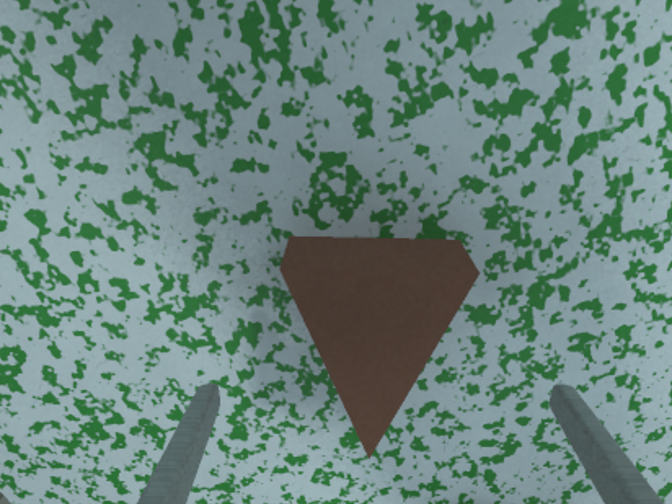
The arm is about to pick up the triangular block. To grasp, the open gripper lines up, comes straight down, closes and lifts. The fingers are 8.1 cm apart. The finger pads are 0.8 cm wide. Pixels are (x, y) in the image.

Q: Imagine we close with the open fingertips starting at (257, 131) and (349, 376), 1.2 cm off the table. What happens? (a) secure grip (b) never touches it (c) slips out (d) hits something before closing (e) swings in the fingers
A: d
